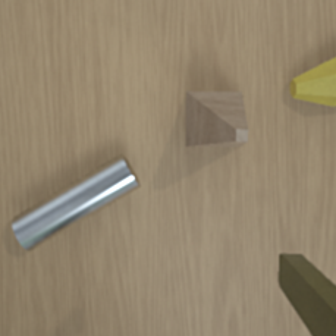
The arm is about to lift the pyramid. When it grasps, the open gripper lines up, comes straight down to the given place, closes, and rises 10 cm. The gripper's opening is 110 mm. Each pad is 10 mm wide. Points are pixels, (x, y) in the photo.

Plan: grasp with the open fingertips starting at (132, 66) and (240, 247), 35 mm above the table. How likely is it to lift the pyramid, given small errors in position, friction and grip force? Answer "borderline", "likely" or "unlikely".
unlikely
